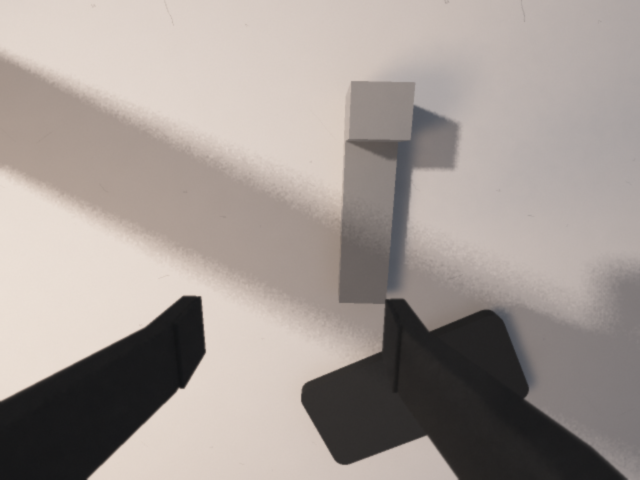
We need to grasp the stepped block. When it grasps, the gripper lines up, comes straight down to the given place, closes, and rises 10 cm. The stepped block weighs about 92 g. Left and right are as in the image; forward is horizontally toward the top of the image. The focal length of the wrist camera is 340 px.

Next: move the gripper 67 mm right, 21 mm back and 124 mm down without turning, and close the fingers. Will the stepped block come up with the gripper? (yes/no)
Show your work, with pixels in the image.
Open fingertips: (358, 267) and (446, 268)
Their height above the table: 3 mm
Way in: a finger hits the stepped block at (357, 288).
Answer: no

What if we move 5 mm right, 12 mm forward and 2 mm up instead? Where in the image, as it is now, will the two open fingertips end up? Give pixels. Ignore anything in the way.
(213, 296) and (399, 299)
